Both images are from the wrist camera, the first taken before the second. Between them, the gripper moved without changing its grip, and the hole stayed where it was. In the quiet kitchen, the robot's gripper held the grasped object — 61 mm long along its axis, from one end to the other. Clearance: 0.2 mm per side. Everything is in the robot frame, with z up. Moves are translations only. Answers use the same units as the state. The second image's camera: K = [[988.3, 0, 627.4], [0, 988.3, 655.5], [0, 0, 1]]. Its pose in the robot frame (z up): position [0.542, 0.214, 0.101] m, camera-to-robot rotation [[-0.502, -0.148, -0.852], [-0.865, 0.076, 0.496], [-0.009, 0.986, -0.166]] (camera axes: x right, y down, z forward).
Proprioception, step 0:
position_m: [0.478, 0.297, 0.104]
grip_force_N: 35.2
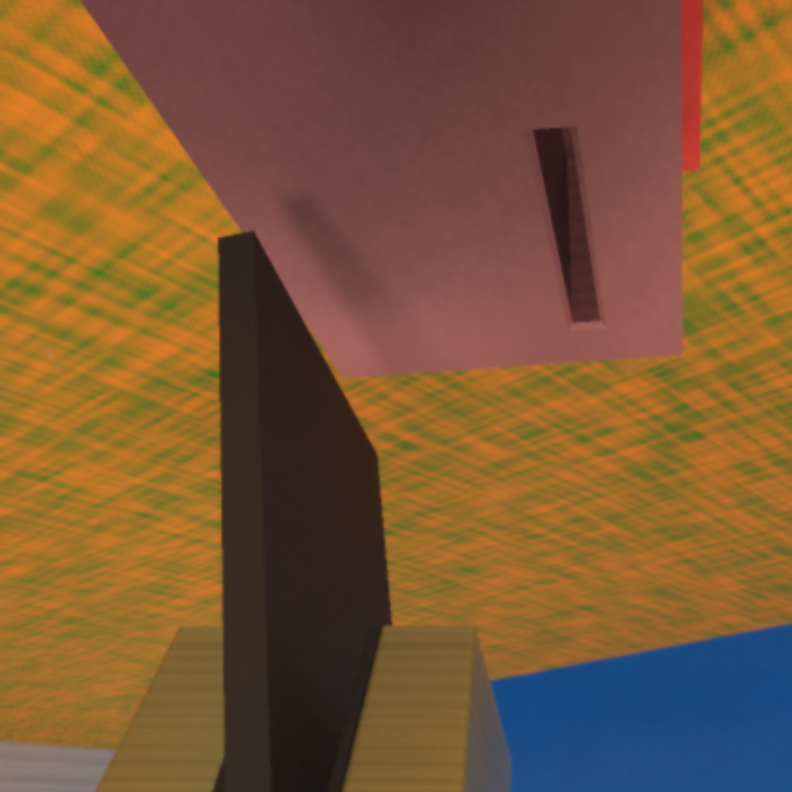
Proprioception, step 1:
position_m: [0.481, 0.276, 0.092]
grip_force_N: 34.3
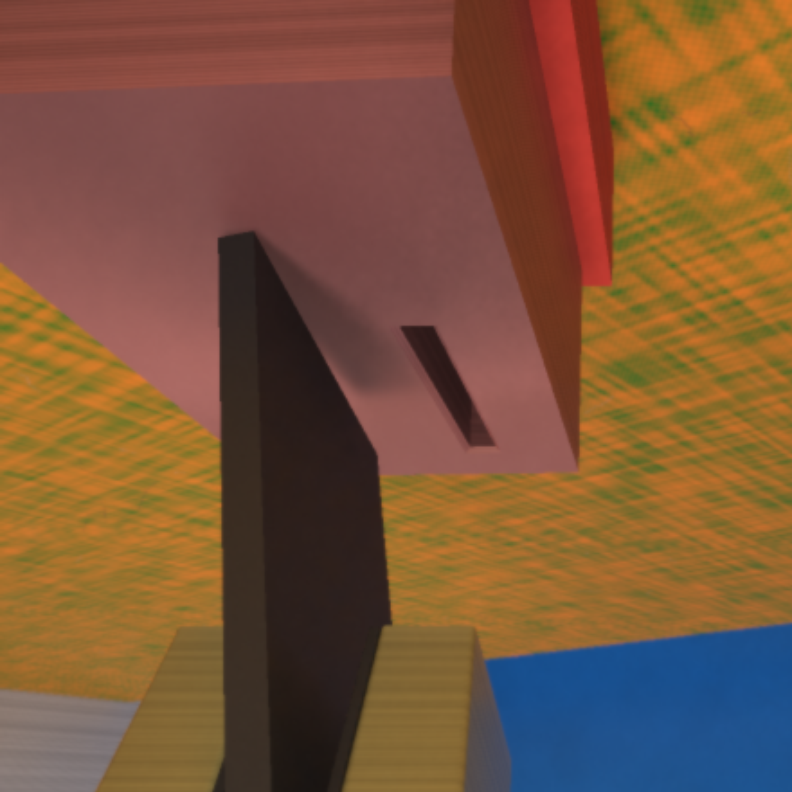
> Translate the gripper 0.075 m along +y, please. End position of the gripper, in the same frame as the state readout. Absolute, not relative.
[0.481, 0.351, 0.092]

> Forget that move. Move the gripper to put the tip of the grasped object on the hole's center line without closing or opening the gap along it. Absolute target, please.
[0.460, 0.275, 0.092]

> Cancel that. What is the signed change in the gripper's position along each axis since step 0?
[0.003, -0.021, -0.012]

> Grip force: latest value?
34.3 N
